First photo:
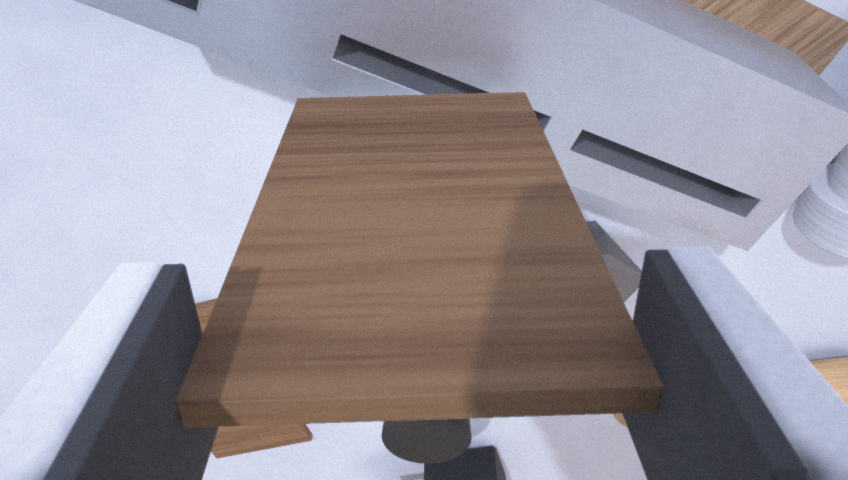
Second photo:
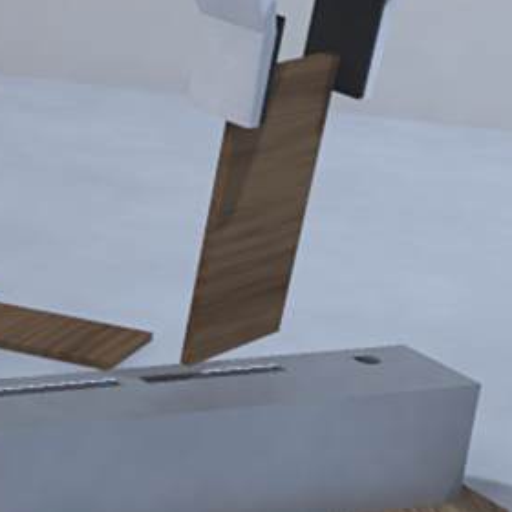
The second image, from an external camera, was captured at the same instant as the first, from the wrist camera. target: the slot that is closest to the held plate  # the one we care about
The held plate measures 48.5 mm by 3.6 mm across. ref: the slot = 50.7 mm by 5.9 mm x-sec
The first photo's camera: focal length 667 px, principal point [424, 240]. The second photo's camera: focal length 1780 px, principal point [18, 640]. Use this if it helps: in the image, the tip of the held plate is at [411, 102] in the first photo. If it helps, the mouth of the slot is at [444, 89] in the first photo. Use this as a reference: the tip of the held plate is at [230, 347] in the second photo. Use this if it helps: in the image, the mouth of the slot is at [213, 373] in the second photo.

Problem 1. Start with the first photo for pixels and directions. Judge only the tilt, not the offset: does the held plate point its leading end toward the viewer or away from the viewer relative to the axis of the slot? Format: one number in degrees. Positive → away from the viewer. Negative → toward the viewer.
6.9
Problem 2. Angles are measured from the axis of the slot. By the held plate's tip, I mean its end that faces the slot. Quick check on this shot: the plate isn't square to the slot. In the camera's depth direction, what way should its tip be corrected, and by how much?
Toward the camera, 6.9°
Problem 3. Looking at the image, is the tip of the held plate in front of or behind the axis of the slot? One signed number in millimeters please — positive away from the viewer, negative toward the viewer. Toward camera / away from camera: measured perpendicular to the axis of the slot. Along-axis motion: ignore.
-0.1
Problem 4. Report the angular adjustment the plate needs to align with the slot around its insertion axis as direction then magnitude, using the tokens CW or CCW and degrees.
CW 23.3
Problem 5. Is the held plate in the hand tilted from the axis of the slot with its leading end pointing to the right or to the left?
left
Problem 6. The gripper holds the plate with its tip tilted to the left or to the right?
The tip is tilted to the left.
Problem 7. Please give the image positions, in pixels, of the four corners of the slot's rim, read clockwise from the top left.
[340, 34], [551, 117], [539, 138], [332, 58]
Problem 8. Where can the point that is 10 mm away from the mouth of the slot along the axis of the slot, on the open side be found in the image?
[444, 109]
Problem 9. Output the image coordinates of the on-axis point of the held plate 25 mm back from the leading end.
[413, 150]
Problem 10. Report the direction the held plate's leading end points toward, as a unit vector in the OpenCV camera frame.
[-0.03, -0.52, 0.85]
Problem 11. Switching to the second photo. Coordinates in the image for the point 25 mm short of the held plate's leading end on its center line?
[246, 272]
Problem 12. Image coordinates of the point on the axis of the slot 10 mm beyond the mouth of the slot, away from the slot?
[217, 343]
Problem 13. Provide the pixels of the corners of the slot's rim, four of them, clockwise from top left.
[138, 377], [276, 364], [286, 370], [147, 383]
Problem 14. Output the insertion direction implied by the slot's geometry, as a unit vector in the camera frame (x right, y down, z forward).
[-0.07, 0.89, 0.45]
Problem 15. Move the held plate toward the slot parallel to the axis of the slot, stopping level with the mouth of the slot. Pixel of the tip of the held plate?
[227, 369]
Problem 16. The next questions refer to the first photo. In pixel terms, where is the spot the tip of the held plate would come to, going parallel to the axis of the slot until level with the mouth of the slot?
[413, 87]
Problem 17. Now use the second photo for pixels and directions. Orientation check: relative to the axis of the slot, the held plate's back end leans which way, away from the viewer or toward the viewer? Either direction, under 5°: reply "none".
toward
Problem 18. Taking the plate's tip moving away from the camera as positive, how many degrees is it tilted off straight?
6.0°
